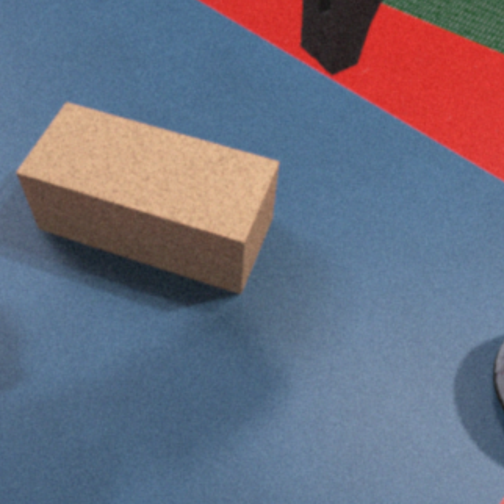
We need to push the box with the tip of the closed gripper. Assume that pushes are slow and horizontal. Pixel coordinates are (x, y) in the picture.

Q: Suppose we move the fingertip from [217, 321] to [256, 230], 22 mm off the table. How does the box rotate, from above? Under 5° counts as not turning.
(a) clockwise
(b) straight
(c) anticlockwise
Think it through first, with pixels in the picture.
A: In the picture, it goes mostly up.
The center of mass is at [152, 197]. Projected to the push's height, it's at [153, 203].
The push's line passes right of the center of mass.
Pushing up, right of the center of mass, turns it counterclockwise.
Answer: c
